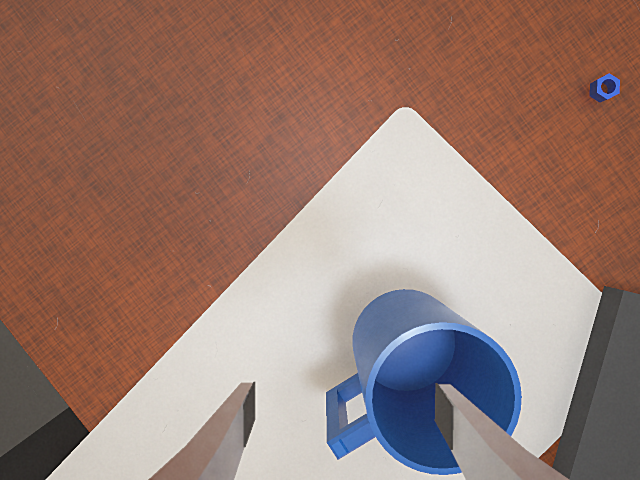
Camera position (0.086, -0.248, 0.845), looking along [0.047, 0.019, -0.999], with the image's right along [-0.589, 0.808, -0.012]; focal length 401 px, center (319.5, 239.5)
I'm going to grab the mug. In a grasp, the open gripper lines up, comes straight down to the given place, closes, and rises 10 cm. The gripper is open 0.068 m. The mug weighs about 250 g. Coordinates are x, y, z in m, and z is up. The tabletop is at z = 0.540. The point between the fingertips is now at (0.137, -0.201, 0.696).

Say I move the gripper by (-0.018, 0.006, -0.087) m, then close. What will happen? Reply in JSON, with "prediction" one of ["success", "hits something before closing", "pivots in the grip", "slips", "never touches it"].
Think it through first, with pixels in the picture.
Open fingertips: (306, 316) and (421, 317)
Their height above the table: 0.068 m
Way in: a finger hits the mug at (435, 323).
Answer: {"prediction": "hits something before closing"}

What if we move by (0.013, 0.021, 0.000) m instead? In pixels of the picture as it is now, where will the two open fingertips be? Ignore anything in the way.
(280, 458) and (458, 460)

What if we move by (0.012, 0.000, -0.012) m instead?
(244, 409) and (409, 410)
